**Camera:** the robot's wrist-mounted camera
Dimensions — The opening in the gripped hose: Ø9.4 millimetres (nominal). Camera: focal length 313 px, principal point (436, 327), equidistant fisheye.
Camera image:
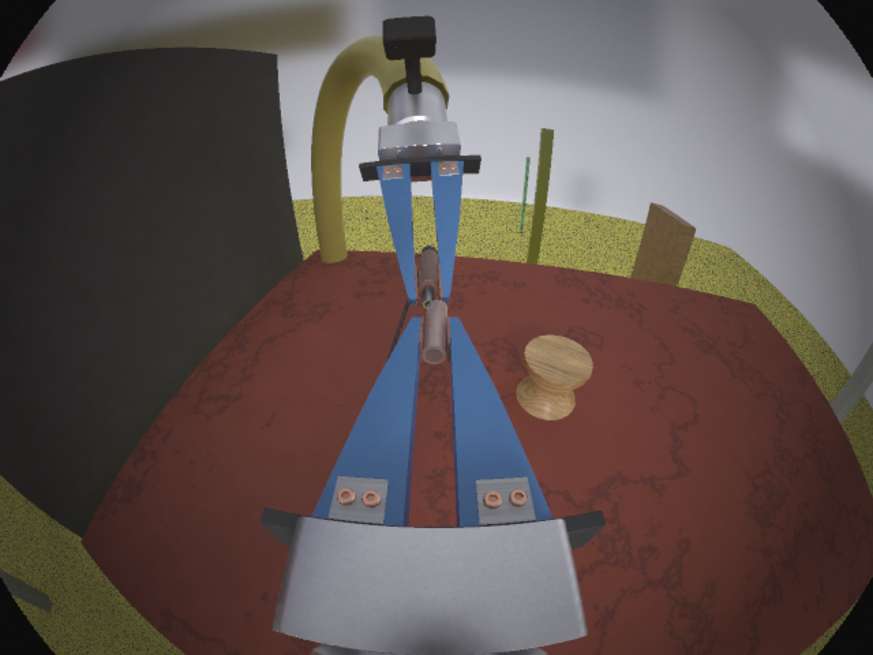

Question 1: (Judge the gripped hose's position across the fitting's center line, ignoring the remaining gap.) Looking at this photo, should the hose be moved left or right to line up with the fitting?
It should be moved left.

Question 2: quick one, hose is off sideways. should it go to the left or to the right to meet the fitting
to the left

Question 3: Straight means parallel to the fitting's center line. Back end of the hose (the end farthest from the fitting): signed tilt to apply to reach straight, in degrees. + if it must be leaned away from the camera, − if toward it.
-5°

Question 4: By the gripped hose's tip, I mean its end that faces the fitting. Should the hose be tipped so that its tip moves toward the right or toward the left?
Its tip should move toward the left.
